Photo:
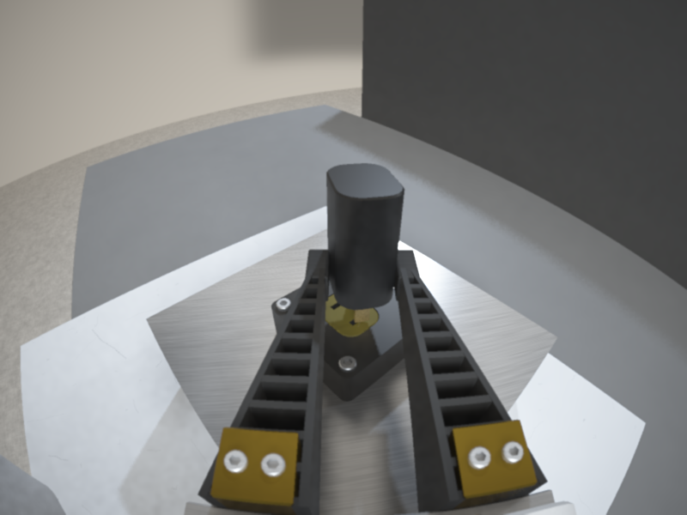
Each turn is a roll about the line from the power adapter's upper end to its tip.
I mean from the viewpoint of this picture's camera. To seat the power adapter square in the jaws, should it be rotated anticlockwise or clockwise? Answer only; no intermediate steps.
Clockwise
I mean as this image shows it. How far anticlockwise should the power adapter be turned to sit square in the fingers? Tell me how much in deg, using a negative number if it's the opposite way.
-12
